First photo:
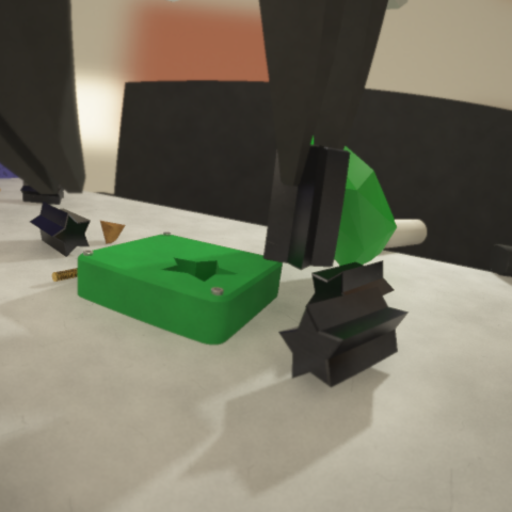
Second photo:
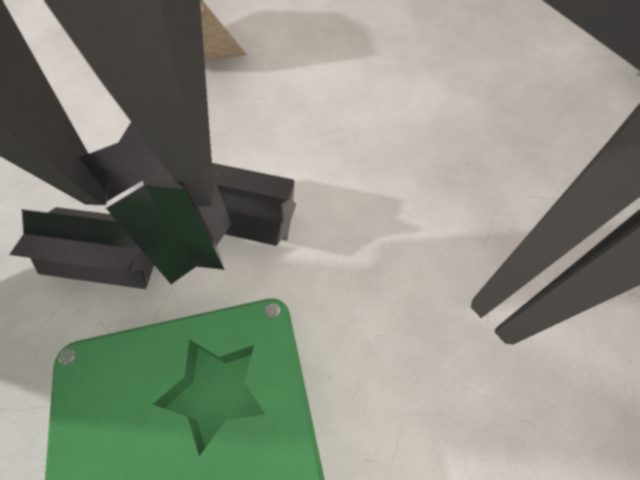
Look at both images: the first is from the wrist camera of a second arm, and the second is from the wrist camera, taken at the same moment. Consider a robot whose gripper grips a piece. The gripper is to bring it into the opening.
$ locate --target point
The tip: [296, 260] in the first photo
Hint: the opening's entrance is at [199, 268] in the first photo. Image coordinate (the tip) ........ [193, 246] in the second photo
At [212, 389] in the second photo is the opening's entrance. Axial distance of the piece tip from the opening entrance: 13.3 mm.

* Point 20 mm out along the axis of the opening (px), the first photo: [203, 224]
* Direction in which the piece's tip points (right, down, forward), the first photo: [-0.11, 0.98, 0.18]
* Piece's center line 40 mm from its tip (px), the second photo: [147, 170]
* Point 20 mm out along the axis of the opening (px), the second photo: [194, 378]
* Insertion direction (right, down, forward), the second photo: [0.00, 0.48, 0.88]
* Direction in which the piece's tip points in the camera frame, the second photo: [0.00, 0.48, 0.88]
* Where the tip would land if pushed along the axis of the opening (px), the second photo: [203, 263]
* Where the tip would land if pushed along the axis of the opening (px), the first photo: [291, 292]
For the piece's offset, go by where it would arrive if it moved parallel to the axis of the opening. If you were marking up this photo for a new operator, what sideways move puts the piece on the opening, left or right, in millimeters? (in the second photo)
Right, 9 mm
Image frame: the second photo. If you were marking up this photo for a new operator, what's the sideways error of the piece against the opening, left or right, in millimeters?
Left, 9 mm
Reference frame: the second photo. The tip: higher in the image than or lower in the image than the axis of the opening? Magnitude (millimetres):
Higher, 42 mm
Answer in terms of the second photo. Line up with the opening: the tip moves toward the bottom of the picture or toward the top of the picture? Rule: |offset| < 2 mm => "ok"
Down
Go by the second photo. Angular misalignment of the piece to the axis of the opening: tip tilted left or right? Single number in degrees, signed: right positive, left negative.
0
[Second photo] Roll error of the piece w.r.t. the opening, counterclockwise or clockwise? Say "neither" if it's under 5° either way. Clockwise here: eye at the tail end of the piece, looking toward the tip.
Clockwise
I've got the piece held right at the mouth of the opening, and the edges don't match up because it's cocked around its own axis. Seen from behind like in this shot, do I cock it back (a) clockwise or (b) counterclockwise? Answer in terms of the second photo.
b
